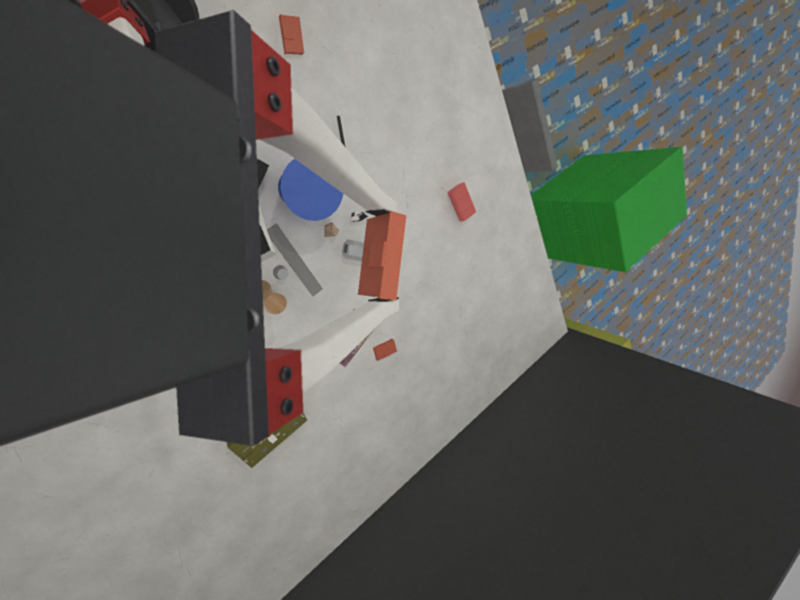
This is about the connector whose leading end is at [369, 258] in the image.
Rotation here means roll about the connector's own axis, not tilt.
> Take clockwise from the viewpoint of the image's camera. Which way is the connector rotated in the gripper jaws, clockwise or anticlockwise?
clockwise
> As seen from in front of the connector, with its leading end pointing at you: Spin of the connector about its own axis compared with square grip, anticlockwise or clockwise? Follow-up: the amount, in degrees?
9° anticlockwise
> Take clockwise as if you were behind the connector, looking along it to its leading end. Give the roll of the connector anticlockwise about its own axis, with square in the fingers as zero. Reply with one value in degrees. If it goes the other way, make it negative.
-9
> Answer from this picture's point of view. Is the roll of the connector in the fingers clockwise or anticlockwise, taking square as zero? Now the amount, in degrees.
9° clockwise
